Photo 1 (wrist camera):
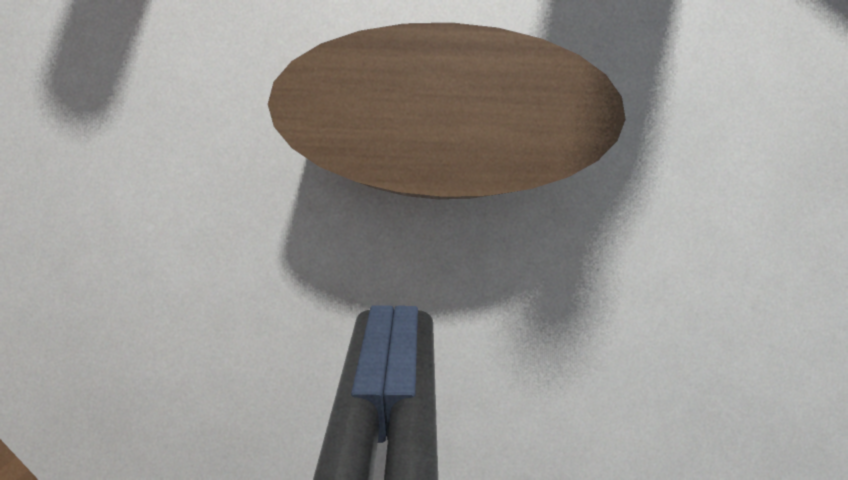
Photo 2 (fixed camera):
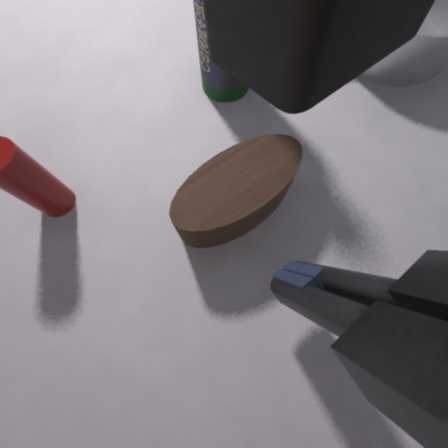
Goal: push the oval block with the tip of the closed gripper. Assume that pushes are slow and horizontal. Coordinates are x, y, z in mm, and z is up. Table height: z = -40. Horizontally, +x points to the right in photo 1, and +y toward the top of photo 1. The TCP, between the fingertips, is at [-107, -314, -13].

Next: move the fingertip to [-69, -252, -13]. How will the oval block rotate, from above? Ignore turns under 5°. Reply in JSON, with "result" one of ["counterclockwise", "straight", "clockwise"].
{"result": "counterclockwise"}

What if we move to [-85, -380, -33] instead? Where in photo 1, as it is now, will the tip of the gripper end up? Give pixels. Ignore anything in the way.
[451, 456]

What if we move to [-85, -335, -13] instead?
[455, 384]

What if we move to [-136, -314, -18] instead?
[320, 323]

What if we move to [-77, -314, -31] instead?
[472, 311]
